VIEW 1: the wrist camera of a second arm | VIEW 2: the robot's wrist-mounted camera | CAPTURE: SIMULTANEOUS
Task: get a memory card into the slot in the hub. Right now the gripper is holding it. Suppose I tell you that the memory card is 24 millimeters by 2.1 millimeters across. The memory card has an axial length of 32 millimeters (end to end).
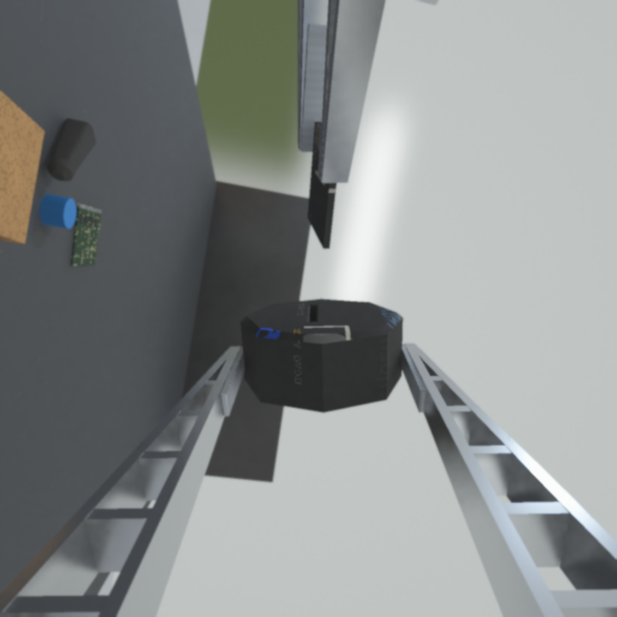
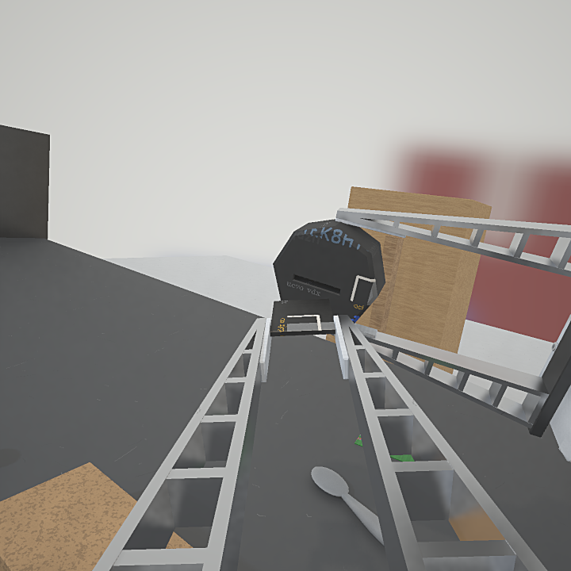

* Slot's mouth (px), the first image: (313, 312)
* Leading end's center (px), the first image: (317, 232)
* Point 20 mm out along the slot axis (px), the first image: (311, 255)
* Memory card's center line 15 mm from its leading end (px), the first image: (321, 188)
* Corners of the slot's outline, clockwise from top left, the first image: (310, 305), (316, 304), (316, 321), (308, 321)
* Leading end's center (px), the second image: (301, 301)
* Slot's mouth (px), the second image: (316, 284)
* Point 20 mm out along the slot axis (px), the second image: (302, 299)
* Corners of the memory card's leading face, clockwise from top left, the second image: (273, 300), (328, 298), (329, 303), (274, 305)
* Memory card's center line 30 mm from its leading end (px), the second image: (302, 330)
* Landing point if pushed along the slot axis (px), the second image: (321, 281)
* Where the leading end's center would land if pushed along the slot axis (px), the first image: (319, 313)
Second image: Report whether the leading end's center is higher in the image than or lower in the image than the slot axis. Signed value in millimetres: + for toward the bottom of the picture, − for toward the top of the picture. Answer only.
-2
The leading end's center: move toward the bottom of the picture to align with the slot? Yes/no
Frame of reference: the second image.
Yes
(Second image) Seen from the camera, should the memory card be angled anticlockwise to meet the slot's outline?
No
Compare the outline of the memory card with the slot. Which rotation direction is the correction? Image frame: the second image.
Clockwise
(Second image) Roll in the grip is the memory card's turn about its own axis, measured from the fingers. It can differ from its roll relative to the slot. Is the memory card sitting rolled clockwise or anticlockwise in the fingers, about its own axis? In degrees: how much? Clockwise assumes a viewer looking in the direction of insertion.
0°
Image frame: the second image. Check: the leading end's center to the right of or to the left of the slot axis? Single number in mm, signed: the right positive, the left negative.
2
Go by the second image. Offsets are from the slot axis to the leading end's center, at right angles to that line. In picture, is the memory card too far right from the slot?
Yes
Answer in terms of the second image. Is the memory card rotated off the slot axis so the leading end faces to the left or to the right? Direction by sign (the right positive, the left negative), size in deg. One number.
-21
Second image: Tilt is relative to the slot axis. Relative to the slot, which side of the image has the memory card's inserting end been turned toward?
Left
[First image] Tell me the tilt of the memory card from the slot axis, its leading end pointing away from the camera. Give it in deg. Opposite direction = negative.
21
